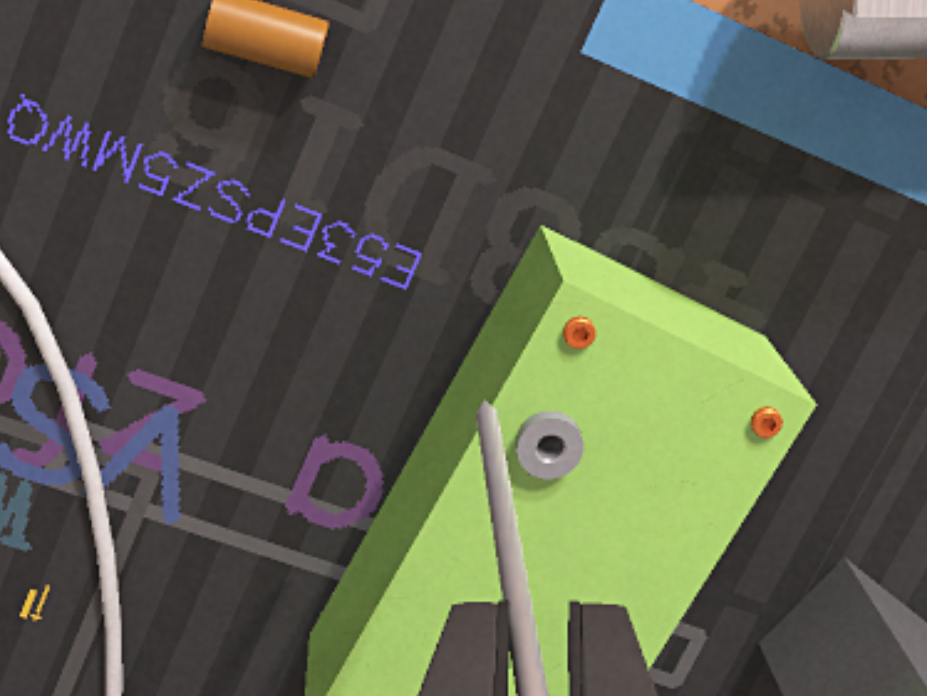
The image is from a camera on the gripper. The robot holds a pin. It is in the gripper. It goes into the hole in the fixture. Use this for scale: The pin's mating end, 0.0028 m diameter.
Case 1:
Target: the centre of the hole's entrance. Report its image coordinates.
[550, 448]

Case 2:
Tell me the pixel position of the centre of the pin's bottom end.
[484, 401]

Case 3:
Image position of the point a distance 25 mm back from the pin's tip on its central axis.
[500, 496]

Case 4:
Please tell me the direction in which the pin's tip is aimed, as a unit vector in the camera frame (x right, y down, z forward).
[-0.11, -0.32, 0.94]

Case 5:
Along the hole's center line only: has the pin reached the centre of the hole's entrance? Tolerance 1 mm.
no

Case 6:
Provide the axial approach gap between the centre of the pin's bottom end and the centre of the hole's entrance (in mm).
7

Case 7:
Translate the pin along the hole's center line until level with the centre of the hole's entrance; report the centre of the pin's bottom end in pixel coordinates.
[480, 379]

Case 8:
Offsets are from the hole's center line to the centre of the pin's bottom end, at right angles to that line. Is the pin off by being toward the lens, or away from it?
Toward the lens, 13 mm.

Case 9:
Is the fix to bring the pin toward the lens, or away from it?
Away from the lens, 13 mm.

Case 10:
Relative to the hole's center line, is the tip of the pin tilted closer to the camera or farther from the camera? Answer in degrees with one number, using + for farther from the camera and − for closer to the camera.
-1

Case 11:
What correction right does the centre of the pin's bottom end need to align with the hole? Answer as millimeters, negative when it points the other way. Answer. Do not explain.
7

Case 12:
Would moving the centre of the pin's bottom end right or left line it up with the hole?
right
